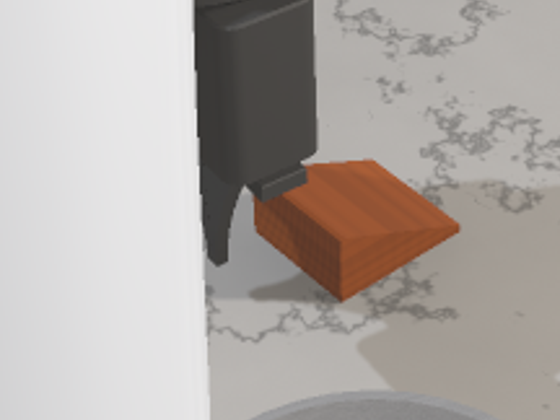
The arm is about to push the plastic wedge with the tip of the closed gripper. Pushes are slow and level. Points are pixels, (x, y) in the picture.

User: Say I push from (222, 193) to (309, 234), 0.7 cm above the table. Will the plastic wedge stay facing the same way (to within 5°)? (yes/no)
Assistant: no
